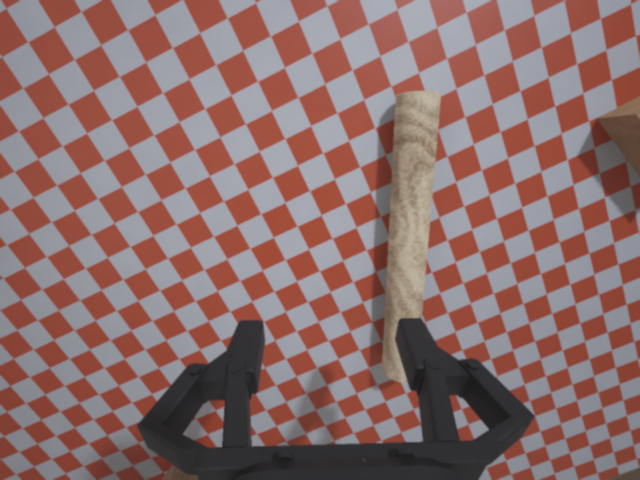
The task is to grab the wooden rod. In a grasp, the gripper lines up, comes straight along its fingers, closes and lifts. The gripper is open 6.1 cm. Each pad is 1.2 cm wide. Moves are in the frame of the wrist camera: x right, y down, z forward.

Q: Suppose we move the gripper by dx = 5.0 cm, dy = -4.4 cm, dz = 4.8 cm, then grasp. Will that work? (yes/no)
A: yes

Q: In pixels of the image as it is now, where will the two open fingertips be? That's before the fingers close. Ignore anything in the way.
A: (360, 236) and (459, 236)

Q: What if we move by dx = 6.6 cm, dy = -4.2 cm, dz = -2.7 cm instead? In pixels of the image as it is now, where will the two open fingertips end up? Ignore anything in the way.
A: (427, 240) and (585, 240)

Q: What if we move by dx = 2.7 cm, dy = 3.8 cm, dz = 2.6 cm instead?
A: (323, 387) and (434, 385)

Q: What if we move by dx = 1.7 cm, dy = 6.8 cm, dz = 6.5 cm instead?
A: (307, 405) and (398, 403)

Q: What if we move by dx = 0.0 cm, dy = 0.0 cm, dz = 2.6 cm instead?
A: (273, 317) and (384, 315)

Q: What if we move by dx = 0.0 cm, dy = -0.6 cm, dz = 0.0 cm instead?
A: (264, 318) and (396, 316)

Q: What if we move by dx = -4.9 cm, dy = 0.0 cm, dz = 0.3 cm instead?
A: (161, 329) and (291, 327)

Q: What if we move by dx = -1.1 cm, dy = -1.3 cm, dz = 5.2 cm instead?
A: (261, 285) and (358, 284)

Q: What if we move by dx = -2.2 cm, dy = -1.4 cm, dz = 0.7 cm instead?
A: (220, 297) and (346, 295)
